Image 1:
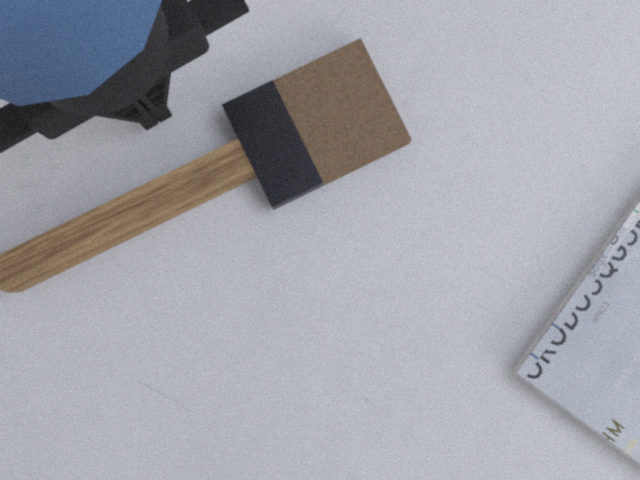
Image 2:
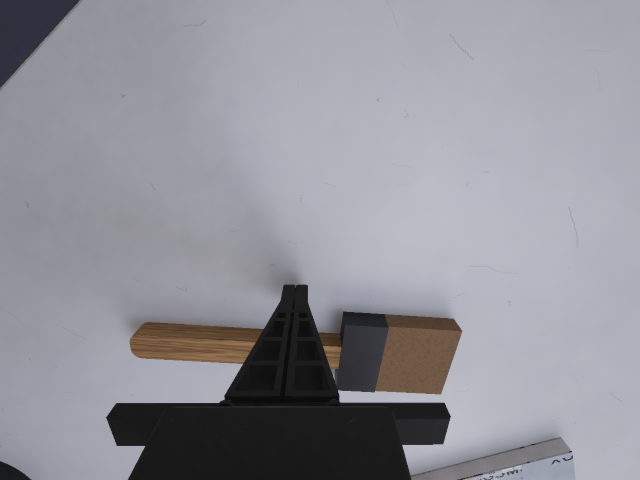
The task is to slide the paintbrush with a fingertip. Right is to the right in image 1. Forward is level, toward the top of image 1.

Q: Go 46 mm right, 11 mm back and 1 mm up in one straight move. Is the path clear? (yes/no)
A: no
